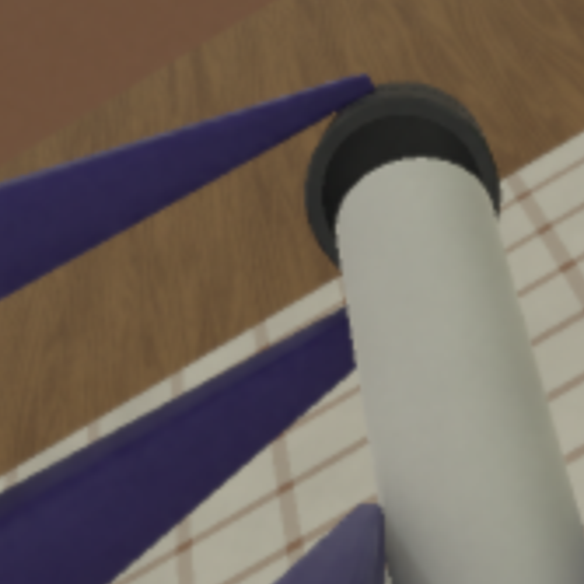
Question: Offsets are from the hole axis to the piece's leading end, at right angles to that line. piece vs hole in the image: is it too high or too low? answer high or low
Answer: low
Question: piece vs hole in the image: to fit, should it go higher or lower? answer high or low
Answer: high
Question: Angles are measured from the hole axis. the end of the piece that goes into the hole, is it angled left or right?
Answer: left
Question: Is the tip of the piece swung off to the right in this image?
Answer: No.
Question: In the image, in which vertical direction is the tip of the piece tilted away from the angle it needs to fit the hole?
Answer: Up
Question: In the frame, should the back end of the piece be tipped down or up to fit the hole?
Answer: up
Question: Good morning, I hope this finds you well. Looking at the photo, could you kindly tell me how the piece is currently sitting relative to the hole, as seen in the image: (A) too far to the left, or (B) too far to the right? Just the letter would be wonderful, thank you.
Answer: B
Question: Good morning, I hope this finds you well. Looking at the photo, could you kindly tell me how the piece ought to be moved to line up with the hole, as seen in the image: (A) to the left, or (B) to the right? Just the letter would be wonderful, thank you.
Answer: A
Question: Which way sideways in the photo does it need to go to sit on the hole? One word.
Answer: left
